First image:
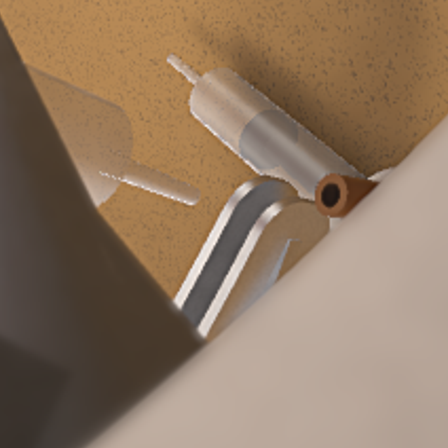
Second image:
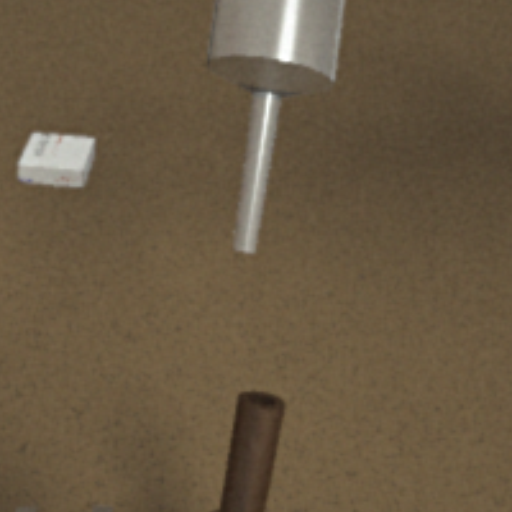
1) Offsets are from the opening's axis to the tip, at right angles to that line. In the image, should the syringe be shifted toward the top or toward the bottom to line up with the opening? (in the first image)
Toward the top
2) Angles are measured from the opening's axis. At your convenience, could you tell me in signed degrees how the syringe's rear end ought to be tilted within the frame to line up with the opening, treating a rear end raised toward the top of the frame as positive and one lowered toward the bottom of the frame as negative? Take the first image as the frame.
-8.4°
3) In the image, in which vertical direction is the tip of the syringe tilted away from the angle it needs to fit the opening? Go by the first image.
Down
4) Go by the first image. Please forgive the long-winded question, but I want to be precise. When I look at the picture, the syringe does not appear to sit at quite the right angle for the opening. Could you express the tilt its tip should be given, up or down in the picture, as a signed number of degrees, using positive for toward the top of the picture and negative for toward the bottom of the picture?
+8.4°
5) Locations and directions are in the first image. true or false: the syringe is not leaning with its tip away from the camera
false
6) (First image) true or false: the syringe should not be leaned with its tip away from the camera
true
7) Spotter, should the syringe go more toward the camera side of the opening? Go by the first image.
Yes
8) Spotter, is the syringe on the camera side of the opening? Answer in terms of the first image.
No
